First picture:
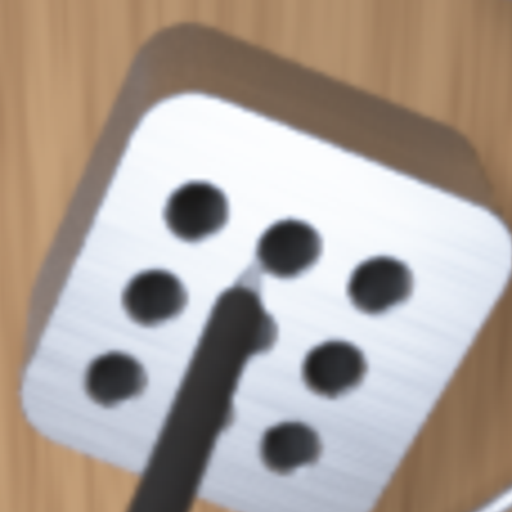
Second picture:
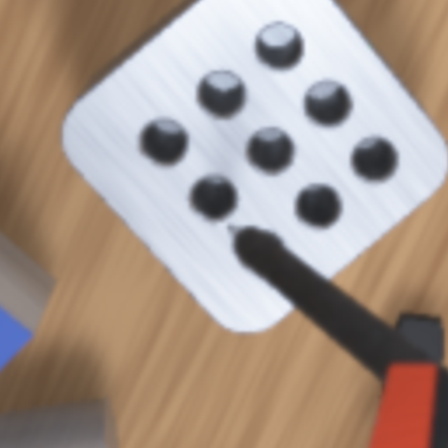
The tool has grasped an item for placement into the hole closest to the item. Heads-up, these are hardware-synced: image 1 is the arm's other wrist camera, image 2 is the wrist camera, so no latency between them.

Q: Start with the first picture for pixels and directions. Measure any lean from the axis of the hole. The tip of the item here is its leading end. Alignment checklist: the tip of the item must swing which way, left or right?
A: left
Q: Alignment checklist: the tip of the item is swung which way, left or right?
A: right
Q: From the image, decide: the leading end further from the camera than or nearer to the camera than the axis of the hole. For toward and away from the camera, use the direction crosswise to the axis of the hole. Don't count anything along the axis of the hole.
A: Nearer
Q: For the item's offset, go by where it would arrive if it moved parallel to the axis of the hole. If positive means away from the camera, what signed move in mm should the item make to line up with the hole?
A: +3.1 mm
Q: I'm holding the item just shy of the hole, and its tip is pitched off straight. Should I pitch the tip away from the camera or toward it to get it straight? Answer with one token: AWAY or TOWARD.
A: AWAY
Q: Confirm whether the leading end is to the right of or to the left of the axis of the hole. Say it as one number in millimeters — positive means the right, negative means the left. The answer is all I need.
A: -3.8
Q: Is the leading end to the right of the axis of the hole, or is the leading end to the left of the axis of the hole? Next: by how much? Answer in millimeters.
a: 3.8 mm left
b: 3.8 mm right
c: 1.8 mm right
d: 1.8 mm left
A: a
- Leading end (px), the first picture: [262, 250]
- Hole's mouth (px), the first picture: [289, 248]
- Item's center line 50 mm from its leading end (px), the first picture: [181, 454]
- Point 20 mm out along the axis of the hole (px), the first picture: [298, 305]
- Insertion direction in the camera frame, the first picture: [0.09, -0.53, 0.84]
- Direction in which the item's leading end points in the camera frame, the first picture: [0.32, -0.63, 0.71]
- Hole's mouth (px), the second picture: [213, 198]
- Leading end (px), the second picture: [227, 226]
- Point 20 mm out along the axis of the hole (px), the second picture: [211, 223]
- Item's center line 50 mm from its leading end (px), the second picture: [309, 292]
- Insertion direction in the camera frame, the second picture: [-0.17, -0.23, 0.96]
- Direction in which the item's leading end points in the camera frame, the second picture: [-0.44, -0.20, 0.88]
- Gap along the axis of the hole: 6.3 mm
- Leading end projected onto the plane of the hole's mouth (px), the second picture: [228, 218]
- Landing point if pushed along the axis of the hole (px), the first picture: [259, 234]
